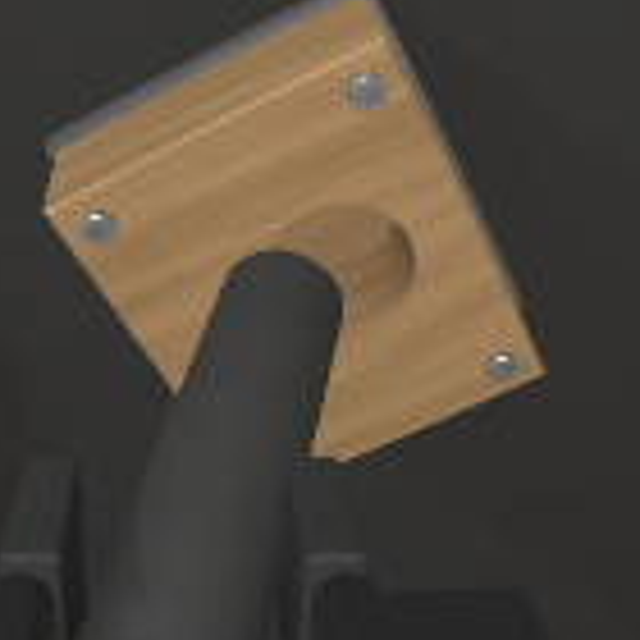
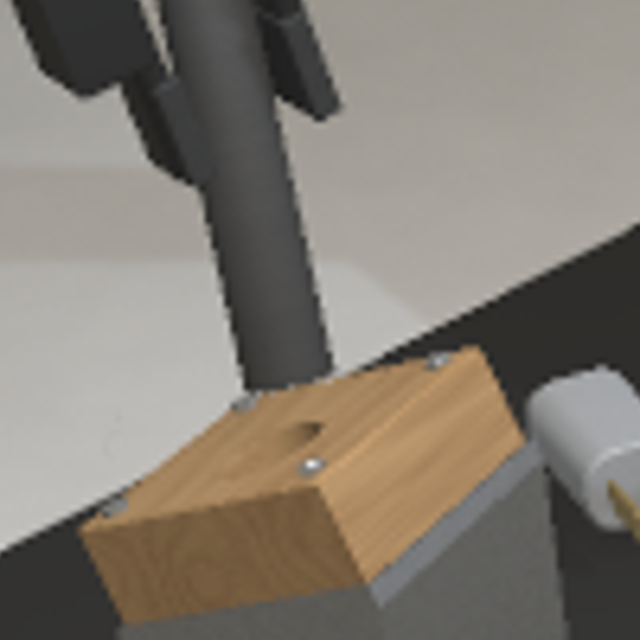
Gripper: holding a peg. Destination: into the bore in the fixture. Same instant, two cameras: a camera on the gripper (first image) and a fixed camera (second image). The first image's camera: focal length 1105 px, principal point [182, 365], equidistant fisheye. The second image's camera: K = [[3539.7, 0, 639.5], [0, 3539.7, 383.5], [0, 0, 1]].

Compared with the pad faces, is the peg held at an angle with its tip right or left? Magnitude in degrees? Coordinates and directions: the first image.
Right, 14°

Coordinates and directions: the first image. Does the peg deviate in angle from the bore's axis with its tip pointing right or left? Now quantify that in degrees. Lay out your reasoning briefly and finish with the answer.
Tip at [281, 304]
50 mm back along its center line: [193, 578]
If it were straight, that would be at [318, 585]
The difference has a component of 121.7 px left
At about 10.29 px/mm, that's 121.7 / 10.29 = 11.8 mm
Its back end leans asin(11.8 / 50) = 14° that way, so its tip points right
So: Right, 14°

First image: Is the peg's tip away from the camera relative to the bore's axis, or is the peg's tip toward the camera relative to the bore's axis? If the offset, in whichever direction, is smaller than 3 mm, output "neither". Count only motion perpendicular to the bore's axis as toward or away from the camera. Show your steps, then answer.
The first image: tip at [281, 304], bore at [341, 271]
The second image: tip at [290, 381], bore at [268, 450]
Let g be the gap along the axis, d the offset away from the first image's camera, and s the offset to the right in the first image
s ≈ -8.8 mm
In the first image it looks 2.5 mm out along the axis: 0.53 g + 0.85 d + 0.05 s = 2.5
In the second image it looks 9.3 mm out along the axis: 0.97 g + 0.22 d - 0.11 s = 9.3
Solving: g = 9.1 mm, d = -2.2 mm
So: neither
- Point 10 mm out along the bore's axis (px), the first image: [350, 310]
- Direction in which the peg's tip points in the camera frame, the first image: [0.24, -0.58, 0.78]
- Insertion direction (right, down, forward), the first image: [0.00, -0.59, 0.81]
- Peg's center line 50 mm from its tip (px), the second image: [228, 107]
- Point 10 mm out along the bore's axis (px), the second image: [244, 401]
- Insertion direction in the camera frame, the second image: [0.40, 0.87, 0.27]
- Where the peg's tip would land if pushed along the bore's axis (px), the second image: [312, 425]
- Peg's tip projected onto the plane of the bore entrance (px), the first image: [276, 268]

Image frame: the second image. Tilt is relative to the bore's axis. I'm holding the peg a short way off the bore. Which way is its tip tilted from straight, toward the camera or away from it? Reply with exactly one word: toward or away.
toward
